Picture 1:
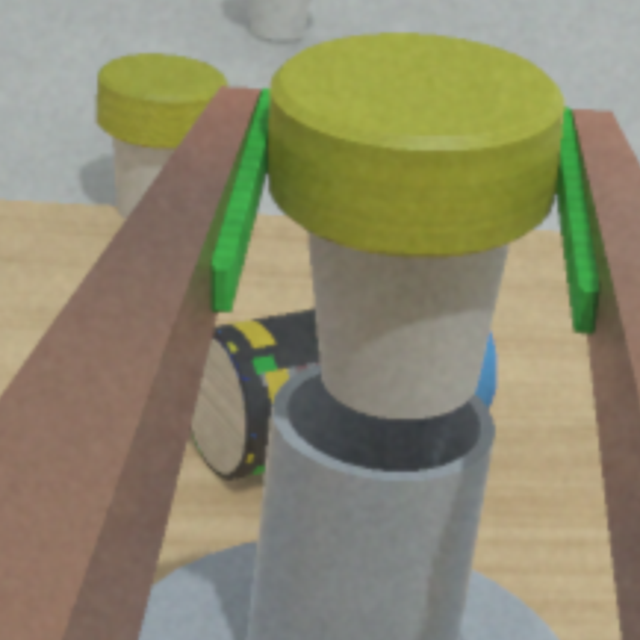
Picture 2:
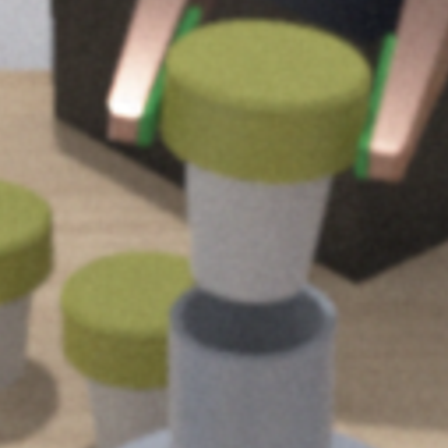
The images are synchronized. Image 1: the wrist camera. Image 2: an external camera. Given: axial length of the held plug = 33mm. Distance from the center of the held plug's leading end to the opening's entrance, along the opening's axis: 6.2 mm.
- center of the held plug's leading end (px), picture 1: (399, 375)
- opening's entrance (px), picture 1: (384, 416)
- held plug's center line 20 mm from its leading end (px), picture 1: (410, 205)
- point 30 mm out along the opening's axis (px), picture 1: (420, 161)
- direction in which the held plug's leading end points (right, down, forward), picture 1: [-0.07, 0.90, 0.42]
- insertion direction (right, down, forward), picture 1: [-0.14, 0.91, 0.39]
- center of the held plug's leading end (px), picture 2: (248, 273)
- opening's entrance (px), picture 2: (253, 316)
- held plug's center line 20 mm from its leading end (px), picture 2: (261, 147)
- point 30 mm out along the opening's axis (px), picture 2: (256, 129)
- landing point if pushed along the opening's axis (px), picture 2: (248, 310)
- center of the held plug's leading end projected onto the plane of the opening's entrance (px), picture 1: (392, 424)
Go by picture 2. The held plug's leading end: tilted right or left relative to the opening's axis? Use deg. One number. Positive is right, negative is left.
-4
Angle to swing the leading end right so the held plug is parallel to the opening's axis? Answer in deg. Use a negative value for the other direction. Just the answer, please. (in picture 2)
4
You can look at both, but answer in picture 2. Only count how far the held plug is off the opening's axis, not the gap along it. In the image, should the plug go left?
No
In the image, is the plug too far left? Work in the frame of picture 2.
Yes
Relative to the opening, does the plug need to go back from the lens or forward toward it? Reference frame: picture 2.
Forward toward the lens, 2 mm.
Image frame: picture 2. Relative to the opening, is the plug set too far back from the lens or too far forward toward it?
Too far back from the lens, 2 mm.
